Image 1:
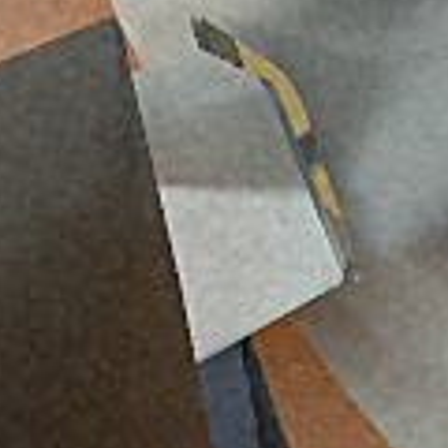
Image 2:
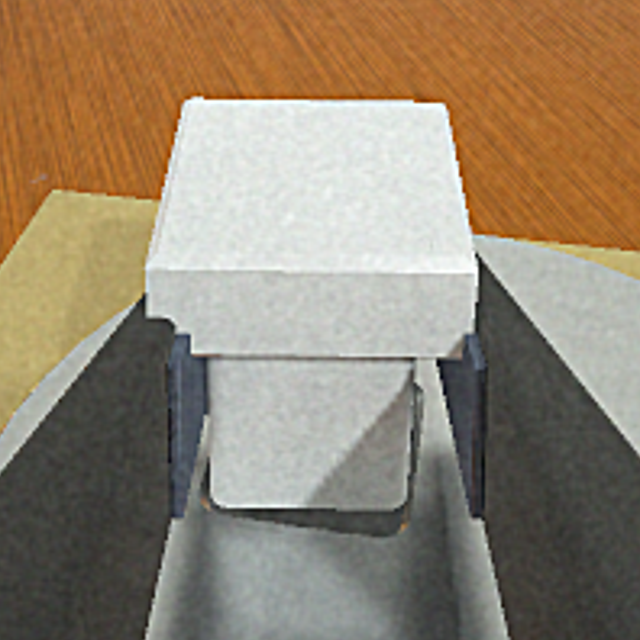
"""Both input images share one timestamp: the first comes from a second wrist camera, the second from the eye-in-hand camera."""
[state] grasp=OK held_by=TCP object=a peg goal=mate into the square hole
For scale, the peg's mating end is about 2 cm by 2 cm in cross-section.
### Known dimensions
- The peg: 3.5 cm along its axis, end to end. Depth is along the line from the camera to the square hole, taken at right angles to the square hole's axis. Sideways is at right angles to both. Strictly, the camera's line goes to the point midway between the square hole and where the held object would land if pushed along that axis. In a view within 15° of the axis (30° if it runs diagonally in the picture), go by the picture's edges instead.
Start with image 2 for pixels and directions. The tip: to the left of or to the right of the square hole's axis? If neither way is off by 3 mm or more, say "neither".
neither

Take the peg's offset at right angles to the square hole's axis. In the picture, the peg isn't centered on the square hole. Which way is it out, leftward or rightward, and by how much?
Leftward, 0.9 mm

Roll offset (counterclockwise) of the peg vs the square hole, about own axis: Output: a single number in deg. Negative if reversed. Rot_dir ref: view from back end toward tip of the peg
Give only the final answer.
+10

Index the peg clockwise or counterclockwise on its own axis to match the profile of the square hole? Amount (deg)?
10 degrees clockwise

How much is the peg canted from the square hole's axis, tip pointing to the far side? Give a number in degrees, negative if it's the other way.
-1

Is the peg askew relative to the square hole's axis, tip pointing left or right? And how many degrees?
1 degree left

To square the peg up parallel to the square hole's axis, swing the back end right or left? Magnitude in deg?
1 degree left

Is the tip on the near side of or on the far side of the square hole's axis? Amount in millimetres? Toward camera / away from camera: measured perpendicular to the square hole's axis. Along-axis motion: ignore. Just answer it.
0.1 mm to the near side

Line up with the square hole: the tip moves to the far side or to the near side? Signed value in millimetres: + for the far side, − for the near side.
+0.1

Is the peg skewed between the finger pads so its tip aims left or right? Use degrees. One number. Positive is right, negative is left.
-1
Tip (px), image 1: (270,151)
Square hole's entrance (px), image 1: (269,140)
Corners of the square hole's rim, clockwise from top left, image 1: (189,14), (291,83), (360,281), (252,186)
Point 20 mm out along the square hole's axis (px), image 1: (79,246)
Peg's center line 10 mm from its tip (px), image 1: (175,201)
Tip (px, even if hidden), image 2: (309,439)
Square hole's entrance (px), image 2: (317,441)
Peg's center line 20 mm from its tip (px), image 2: (311,295)
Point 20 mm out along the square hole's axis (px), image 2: (316,299)
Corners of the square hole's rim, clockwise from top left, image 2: (248,362), (419,384), (400,535), (201,505)
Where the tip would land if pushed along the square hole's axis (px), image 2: (309,442)
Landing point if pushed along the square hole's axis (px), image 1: (274,148)
